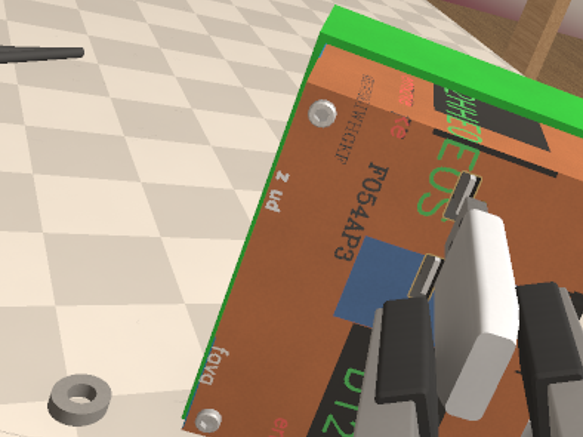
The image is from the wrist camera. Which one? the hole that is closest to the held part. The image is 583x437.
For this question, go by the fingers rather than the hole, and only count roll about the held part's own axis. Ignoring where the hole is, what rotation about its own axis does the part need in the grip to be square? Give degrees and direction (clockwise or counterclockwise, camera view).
27° counterclockwise
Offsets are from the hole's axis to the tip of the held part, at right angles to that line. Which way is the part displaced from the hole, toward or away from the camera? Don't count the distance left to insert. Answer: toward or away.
toward
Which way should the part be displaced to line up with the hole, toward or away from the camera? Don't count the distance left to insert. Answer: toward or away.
away
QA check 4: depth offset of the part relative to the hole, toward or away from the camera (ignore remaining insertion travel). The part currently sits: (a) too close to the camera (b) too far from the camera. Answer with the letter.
a
